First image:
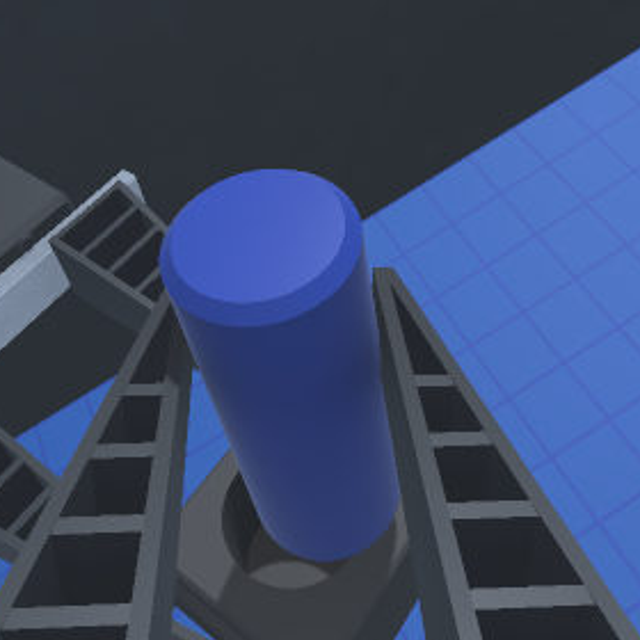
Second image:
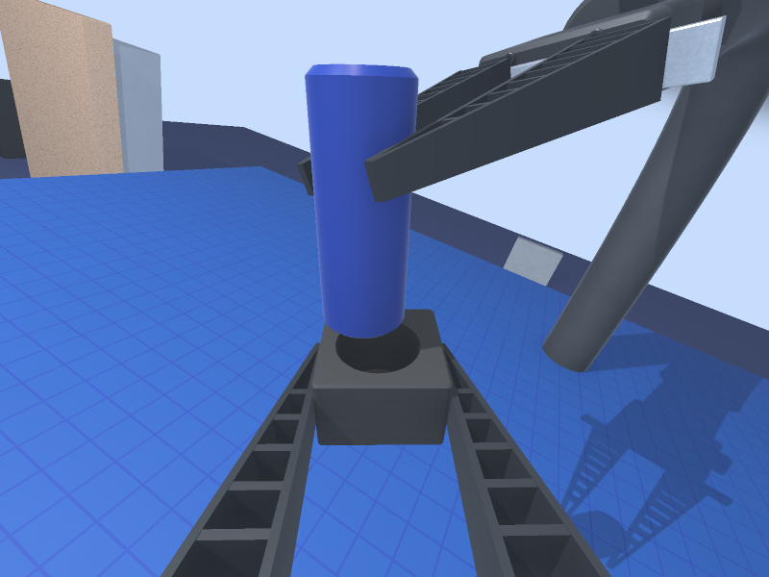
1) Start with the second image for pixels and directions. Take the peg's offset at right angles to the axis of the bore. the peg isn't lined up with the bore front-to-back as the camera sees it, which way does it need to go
forward, toward the camera

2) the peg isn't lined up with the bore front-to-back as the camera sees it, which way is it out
back, away from the camera

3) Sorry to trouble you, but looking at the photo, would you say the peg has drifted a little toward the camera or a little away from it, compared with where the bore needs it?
away

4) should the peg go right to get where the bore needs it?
yes

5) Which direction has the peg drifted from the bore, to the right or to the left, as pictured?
It has drifted to the left.

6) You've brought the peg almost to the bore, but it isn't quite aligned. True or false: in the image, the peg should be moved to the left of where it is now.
False
